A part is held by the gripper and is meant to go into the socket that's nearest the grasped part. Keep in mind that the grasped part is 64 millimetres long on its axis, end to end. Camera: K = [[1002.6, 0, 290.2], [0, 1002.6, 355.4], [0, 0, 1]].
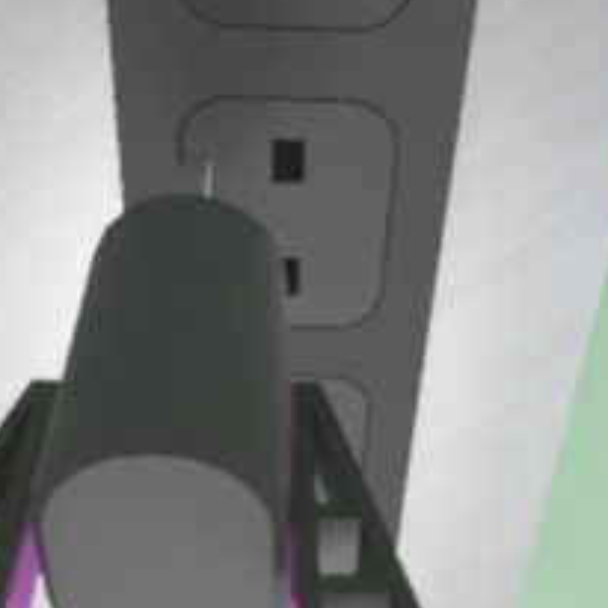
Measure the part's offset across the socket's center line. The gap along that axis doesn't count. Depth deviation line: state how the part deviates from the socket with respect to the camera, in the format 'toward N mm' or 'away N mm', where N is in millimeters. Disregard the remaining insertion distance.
toward 5.8 mm

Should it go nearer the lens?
No

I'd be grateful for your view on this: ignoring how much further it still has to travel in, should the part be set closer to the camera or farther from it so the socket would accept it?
farther

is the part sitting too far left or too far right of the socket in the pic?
too far left

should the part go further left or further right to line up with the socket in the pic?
further right

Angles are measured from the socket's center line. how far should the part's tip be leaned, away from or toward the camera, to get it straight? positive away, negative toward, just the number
+2°

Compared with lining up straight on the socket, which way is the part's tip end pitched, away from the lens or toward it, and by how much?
Toward the lens, 2°

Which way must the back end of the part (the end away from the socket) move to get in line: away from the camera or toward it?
Toward it
